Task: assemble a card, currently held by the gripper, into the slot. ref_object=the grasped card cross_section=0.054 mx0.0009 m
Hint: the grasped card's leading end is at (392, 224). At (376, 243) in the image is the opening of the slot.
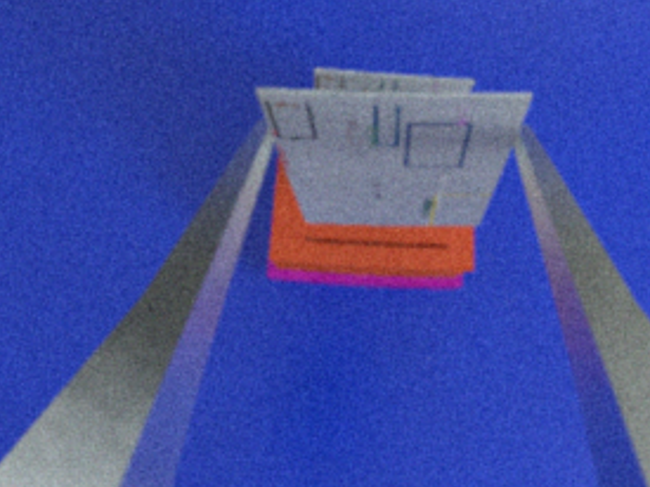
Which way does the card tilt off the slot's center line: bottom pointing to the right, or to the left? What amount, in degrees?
6° right
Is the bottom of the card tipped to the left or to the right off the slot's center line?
Right
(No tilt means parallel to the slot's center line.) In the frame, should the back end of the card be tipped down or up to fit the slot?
down
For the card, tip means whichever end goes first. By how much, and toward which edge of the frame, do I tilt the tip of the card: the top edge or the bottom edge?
8° toward the top edge
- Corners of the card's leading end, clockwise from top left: (310, 220), (474, 223), (474, 226), (310, 223)
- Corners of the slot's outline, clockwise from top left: (306, 236), (446, 244), (446, 248), (306, 240)
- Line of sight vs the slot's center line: 9°
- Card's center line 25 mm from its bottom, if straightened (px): (401, 210)
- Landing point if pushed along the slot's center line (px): (380, 243)
